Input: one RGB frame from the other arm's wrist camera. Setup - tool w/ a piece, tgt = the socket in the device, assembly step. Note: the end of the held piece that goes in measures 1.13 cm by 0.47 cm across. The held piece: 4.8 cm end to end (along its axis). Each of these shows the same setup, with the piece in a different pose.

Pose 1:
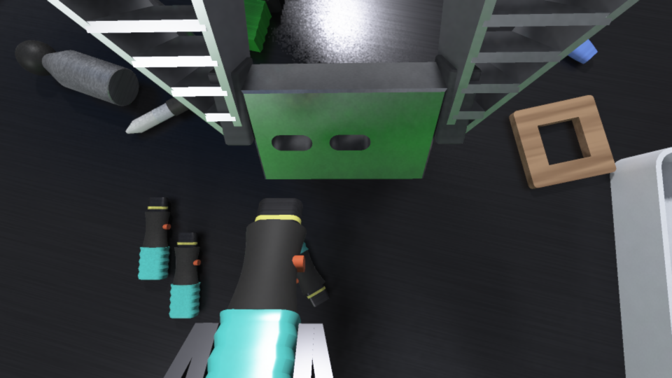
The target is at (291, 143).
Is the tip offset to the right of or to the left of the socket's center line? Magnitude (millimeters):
0.0 mm

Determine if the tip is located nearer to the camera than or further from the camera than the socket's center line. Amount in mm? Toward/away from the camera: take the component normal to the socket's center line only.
0.0 mm

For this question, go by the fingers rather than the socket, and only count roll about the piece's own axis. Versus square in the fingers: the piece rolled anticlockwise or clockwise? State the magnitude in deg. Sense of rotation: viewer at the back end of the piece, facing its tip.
0.0°

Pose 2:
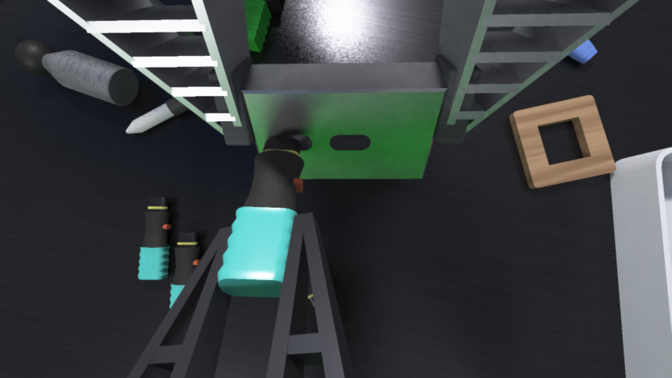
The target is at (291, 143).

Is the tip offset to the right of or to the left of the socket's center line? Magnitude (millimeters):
2.6 mm left

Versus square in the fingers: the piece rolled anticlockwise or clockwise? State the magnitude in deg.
19.1° clockwise

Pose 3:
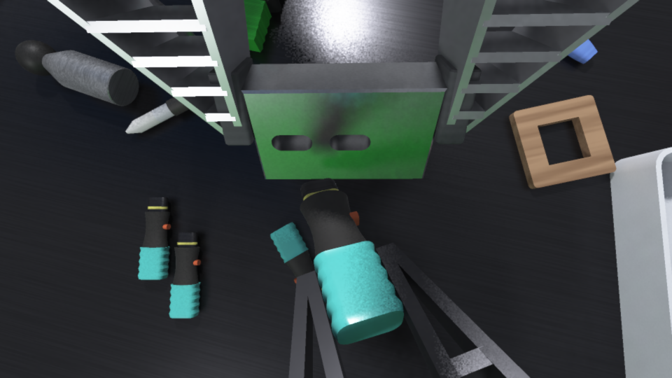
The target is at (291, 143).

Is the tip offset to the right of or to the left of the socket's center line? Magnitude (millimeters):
9.6 mm right

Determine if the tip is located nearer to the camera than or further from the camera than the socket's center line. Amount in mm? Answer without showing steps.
7.8 mm further

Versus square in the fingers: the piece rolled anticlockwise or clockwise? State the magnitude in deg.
8.8° clockwise

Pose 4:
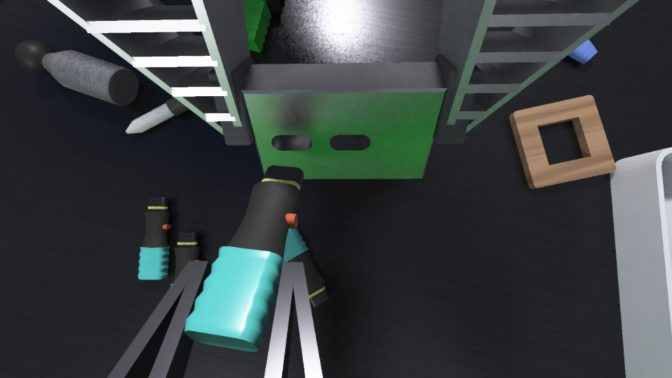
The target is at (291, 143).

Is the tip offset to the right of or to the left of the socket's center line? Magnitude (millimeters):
0.3 mm left

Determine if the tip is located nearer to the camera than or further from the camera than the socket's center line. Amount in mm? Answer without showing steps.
2.2 mm further

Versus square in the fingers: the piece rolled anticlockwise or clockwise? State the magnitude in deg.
1.5° anticlockwise

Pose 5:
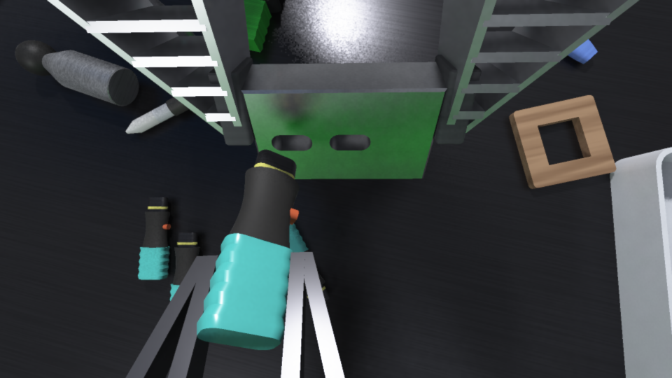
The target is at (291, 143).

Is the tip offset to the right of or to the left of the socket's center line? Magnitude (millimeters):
3.2 mm left

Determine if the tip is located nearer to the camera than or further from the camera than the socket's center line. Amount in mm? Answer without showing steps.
2.6 mm nearer

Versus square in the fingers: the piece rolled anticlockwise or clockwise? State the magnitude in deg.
31.1° clockwise

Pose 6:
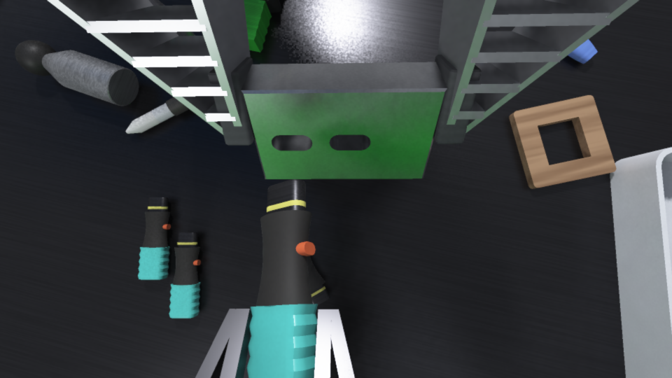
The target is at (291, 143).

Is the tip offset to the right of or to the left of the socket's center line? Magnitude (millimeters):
0.5 mm right

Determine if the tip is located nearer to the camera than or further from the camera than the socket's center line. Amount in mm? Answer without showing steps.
3.4 mm nearer

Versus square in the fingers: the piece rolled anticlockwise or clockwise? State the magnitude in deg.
30.6° anticlockwise
